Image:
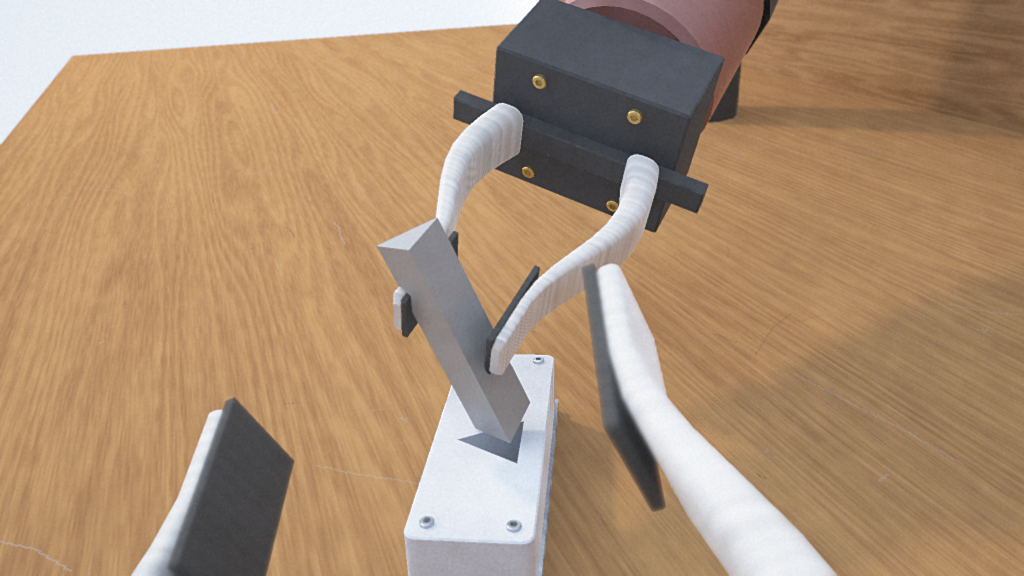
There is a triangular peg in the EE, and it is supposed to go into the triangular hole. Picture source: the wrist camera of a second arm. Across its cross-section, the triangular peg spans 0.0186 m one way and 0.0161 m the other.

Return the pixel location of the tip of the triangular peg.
(505, 424)
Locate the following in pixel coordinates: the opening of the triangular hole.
(499, 440)
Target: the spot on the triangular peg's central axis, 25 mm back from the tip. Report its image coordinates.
(470, 357)
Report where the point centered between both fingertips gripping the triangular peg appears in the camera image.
(444, 339)
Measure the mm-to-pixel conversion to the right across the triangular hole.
3.4
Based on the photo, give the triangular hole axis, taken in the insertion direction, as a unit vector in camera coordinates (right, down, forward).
[0.03, 0.92, 0.40]
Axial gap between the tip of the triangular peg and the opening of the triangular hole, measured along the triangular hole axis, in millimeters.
3.8 mm
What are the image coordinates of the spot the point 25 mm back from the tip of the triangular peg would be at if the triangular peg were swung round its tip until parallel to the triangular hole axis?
(502, 350)
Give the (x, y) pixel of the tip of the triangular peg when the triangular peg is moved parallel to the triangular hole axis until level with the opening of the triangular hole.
(505, 435)
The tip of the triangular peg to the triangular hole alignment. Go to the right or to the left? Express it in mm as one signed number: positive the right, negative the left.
-1.9
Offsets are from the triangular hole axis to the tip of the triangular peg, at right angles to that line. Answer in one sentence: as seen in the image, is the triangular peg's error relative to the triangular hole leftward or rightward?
Its error is rightward.
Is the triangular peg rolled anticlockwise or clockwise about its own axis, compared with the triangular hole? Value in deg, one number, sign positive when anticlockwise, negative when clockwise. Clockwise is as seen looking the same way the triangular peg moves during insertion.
-15
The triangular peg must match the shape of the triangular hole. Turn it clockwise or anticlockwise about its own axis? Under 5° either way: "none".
anticlockwise
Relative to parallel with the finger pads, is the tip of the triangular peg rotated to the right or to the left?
right
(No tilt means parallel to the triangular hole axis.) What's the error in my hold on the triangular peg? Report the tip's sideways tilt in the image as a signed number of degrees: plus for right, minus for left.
22°
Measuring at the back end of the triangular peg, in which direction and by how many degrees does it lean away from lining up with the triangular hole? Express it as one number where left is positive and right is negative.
+22°
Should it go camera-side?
Yes.
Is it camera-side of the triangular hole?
No.
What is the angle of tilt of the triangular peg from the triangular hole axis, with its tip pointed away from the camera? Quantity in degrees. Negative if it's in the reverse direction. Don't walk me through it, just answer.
0
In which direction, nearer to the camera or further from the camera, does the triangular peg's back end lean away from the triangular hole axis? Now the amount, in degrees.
0°
